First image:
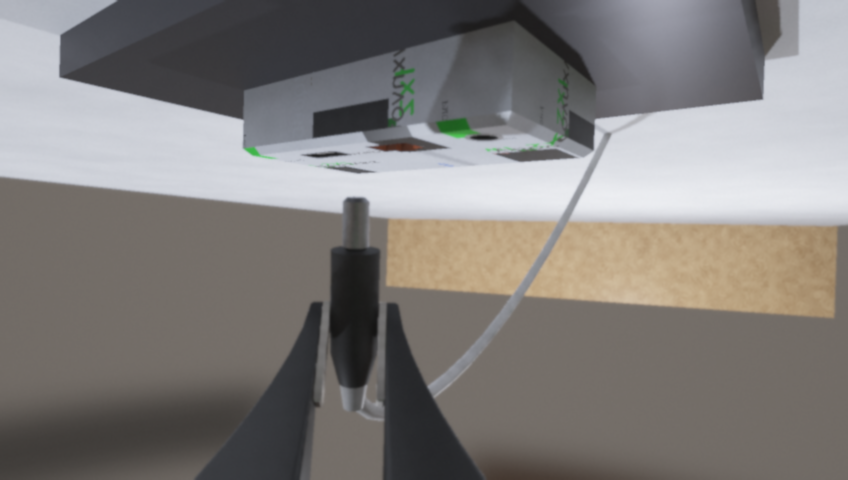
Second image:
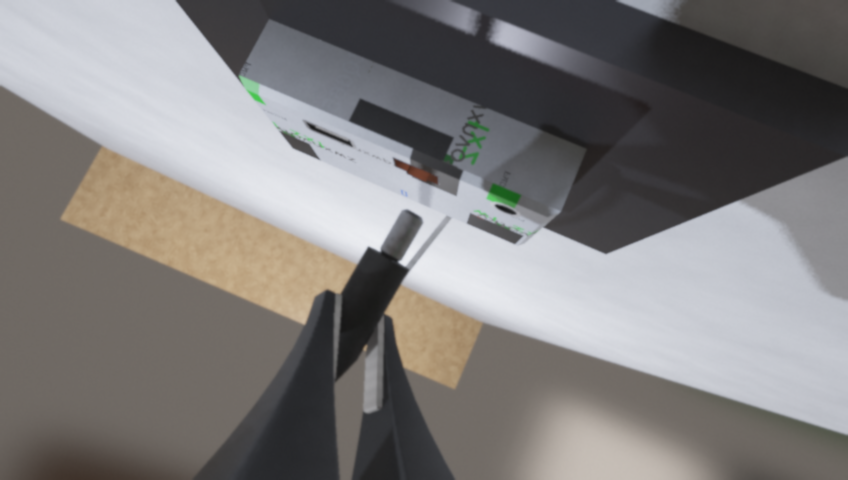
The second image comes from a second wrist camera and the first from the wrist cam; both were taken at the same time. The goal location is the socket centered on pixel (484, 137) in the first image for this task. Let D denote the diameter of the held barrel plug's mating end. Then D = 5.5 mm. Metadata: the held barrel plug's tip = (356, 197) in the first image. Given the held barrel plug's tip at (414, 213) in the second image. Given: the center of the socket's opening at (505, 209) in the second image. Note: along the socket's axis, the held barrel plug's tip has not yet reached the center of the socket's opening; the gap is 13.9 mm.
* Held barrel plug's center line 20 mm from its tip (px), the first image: (355, 291)
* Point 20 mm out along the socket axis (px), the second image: (474, 281)
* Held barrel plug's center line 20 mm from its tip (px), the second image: (367, 294)
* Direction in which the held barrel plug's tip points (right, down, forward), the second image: [0.50, -0.87, 0.00]
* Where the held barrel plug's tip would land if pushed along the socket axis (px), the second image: (440, 156)
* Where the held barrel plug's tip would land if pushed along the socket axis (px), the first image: (358, 129)
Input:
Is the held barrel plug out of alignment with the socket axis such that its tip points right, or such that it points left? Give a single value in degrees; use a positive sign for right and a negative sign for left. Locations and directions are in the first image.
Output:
0
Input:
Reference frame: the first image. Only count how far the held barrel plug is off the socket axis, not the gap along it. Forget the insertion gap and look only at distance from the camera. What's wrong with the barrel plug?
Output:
Too close to the camera.
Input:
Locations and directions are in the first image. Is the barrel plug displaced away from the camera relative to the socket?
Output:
No
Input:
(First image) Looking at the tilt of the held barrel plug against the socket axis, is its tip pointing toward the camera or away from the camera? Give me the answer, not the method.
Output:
Toward
